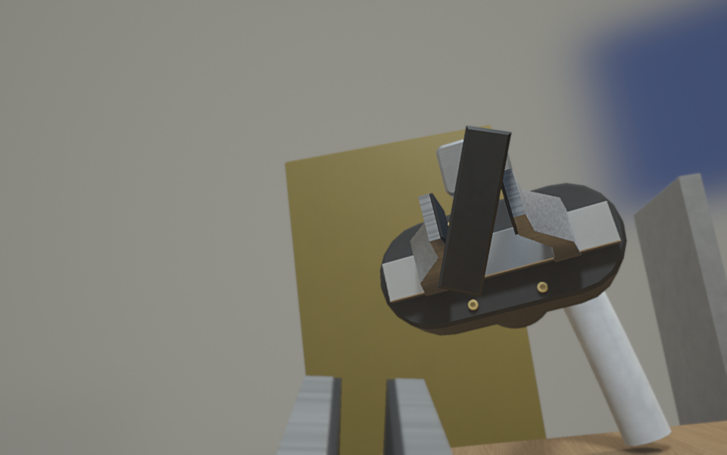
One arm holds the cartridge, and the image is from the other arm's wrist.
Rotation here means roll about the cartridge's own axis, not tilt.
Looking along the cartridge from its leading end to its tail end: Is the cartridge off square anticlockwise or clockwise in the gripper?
Clockwise
